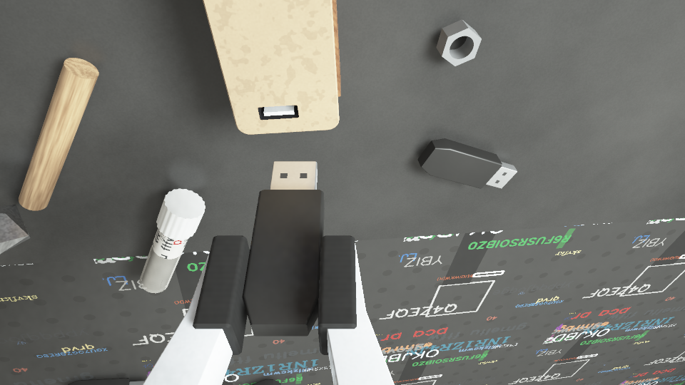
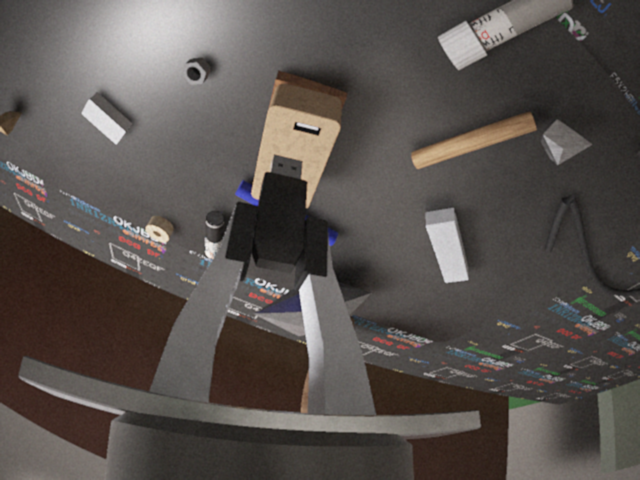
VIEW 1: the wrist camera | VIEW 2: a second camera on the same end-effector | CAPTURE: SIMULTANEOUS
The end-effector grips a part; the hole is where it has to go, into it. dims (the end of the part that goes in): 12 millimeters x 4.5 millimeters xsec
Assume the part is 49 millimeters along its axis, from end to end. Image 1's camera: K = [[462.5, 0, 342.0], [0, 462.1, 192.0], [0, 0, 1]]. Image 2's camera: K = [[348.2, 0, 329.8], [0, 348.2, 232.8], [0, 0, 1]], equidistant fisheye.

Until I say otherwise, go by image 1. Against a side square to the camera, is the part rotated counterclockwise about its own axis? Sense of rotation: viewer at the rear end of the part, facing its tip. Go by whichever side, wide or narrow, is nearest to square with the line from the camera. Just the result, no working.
Yes
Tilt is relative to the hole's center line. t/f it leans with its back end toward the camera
false
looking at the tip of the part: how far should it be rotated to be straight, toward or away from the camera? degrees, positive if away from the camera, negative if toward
+2°
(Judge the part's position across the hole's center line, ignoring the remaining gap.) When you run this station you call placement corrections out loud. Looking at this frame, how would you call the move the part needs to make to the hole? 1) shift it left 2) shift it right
1
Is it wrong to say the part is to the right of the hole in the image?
No
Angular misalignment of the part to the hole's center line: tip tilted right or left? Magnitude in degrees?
Right, 2 deg
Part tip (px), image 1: (295, 166)
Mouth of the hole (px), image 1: (278, 112)
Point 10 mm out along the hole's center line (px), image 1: (276, 132)
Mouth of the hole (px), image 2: (307, 128)
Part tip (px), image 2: (287, 161)
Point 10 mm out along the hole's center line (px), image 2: (304, 142)
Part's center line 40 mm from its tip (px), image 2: (277, 243)
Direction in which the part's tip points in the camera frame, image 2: [0.00, -0.80, 0.59]
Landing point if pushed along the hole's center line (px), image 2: (294, 124)
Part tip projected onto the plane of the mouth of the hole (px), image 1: (298, 113)
